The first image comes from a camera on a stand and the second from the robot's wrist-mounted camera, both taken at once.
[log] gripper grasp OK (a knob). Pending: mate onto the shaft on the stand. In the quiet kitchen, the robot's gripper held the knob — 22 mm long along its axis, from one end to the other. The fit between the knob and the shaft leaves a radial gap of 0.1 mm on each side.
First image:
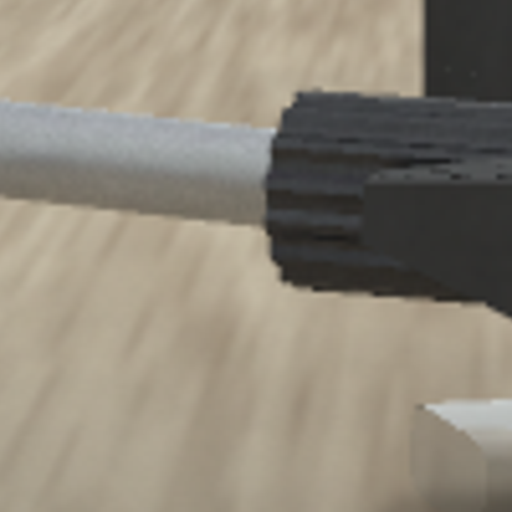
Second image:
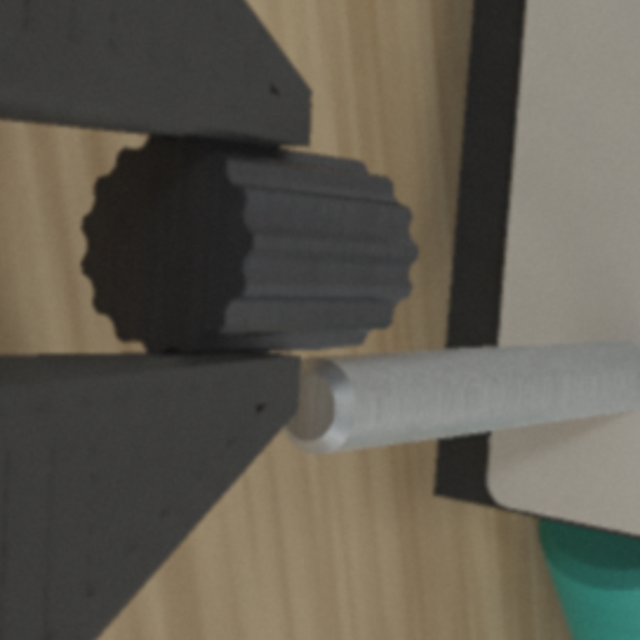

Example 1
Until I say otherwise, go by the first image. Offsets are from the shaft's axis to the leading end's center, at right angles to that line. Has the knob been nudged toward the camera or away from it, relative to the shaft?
Toward it
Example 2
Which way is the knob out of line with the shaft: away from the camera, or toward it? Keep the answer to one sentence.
It is out of line toward the camera.
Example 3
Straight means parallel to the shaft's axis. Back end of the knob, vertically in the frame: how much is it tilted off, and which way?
2°, up
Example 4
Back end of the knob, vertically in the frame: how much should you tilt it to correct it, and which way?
2°, down
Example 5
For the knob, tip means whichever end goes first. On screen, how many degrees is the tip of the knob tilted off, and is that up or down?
2°, down
